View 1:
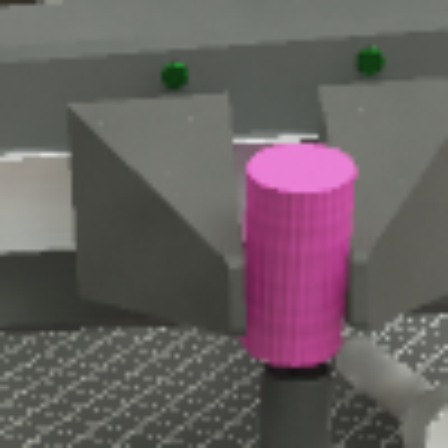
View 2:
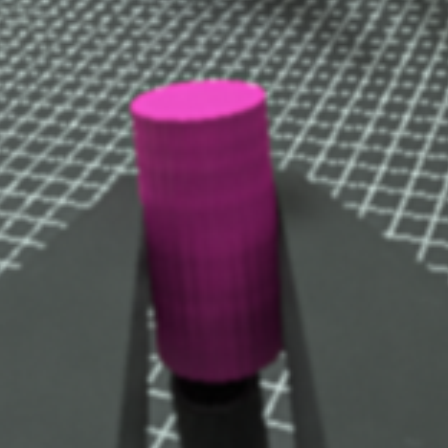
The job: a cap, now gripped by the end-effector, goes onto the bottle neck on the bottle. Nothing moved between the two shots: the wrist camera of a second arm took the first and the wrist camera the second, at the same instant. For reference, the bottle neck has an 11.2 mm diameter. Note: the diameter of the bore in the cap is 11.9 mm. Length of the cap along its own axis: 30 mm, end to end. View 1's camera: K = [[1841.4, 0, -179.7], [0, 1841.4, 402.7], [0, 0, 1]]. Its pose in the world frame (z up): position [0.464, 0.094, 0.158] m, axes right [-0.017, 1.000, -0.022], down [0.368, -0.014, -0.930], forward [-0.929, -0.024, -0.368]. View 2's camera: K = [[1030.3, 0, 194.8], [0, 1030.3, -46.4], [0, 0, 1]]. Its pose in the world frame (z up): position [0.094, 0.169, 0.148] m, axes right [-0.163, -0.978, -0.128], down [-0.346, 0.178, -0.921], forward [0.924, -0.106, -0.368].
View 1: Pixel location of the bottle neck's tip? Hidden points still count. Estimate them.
[298, 369]

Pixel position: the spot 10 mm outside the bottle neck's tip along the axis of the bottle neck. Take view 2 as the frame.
[203, 311]

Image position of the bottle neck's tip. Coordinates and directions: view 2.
[214, 377]

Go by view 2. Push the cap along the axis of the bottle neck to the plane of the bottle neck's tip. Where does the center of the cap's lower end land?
[226, 376]

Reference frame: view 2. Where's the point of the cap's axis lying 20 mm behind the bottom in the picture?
[206, 184]

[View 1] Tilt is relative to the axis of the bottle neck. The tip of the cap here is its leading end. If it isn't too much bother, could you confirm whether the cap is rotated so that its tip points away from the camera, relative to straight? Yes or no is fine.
Yes

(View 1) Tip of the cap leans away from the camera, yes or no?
Yes

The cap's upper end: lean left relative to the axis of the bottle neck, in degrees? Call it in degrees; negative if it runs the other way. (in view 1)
1

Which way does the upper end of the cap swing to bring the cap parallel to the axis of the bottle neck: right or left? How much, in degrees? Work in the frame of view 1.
1° right

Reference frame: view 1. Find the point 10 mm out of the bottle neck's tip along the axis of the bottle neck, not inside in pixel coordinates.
[303, 309]

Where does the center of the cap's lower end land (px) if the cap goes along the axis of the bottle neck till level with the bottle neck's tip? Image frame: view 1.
[288, 368]

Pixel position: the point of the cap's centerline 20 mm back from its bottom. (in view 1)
[297, 227]

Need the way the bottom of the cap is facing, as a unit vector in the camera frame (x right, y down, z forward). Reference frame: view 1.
[0.09, 0.82, 0.57]

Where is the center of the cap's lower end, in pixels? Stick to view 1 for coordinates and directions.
[290, 338]

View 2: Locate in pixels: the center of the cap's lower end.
[221, 344]

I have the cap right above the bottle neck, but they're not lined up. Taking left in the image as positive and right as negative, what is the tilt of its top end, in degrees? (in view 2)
-3°

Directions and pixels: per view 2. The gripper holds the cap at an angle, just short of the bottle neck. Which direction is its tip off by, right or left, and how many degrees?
Left, 3 degrees

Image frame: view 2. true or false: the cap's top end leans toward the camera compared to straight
false

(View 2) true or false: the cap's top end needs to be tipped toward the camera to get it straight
true
